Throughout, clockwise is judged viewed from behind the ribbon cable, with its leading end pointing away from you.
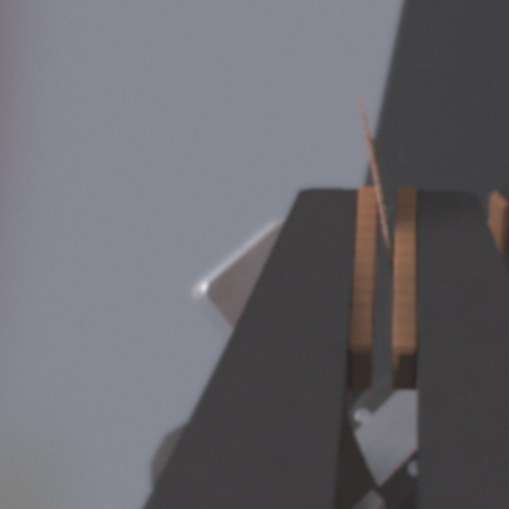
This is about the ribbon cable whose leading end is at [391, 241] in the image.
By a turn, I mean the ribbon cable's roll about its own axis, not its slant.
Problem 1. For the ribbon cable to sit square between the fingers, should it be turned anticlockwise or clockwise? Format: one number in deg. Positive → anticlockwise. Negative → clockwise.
-12
